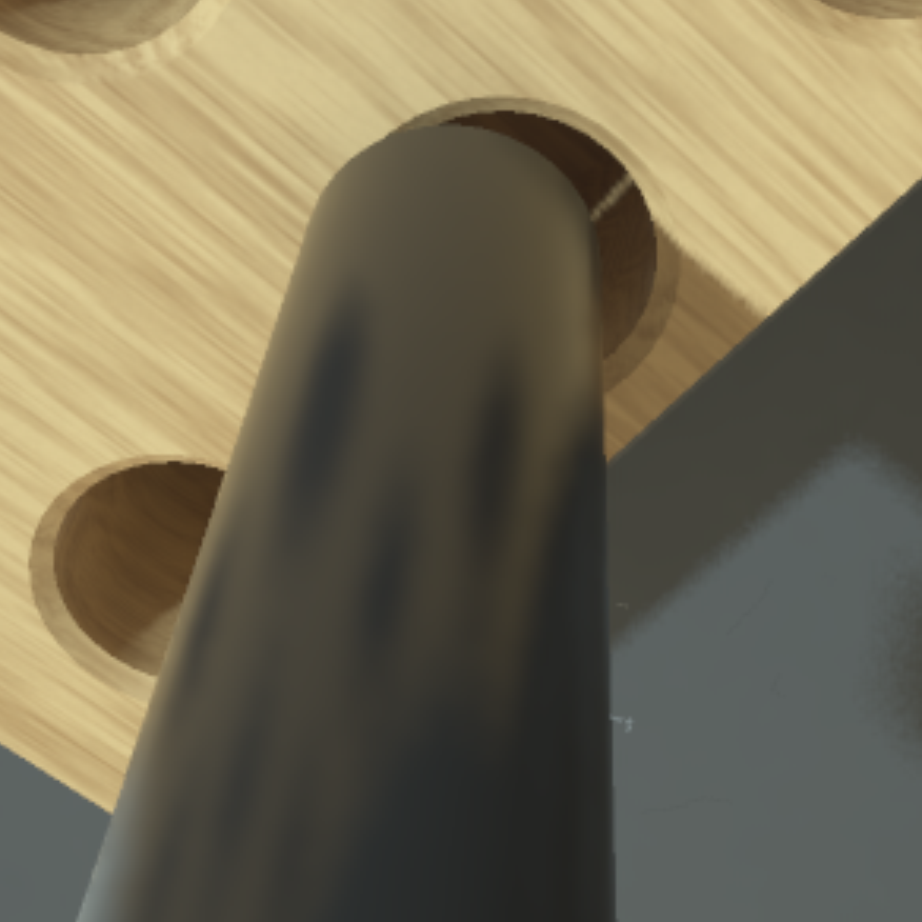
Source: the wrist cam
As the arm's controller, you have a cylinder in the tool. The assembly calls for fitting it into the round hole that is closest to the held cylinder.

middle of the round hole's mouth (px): [502, 267]
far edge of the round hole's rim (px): [485, 402]
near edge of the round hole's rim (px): [521, 120]
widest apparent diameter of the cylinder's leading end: 297 px
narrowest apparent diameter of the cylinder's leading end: 271 px
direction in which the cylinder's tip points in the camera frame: [0.04, -0.54, 0.84]
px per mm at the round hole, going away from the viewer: 10.1
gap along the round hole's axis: 4.3 mm
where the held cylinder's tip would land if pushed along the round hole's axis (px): [455, 248]
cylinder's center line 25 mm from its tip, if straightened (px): [431, 405]
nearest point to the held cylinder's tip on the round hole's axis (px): [501, 288]

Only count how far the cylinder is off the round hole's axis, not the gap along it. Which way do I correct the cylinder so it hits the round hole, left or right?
right

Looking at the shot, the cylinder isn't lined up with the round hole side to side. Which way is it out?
Left

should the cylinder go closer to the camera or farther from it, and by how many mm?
farther from the camera, 1.4 mm

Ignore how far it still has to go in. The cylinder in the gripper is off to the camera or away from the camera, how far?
To the camera, 1.4 mm.

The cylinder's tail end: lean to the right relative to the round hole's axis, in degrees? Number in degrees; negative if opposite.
0
